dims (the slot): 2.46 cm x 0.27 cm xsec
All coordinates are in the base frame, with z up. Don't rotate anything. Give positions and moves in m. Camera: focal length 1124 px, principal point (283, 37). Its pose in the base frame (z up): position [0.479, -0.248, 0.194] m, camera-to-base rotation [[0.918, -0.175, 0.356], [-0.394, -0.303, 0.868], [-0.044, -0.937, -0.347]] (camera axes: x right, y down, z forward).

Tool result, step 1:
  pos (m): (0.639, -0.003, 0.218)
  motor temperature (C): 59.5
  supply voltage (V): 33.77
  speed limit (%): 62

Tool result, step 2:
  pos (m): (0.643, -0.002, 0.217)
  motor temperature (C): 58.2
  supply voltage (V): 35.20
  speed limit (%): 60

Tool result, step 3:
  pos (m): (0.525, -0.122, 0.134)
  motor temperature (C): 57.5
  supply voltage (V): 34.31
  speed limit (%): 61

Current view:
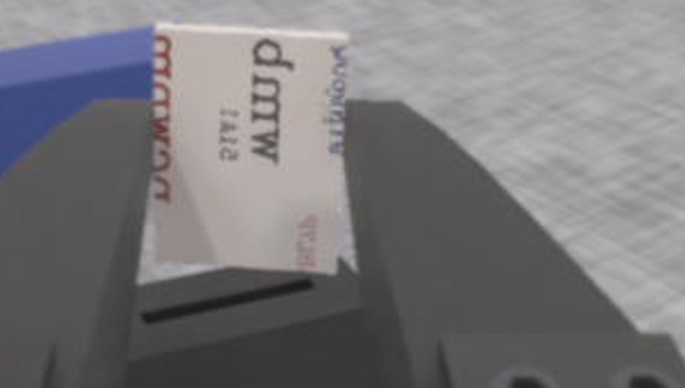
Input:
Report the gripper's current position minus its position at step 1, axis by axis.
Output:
(-0.114, -0.119, -0.084)
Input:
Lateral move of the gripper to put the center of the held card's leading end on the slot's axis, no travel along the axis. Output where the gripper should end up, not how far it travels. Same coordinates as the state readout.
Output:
(0.525, -0.118, 0.134)
